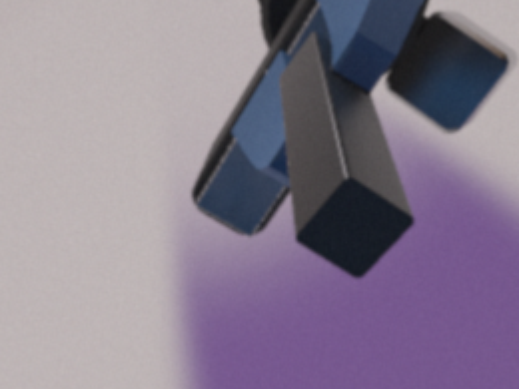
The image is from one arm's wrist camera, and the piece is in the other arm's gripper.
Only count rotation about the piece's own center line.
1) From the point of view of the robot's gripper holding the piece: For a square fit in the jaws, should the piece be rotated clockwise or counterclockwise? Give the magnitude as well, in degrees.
clockwise, 4.9 degrees
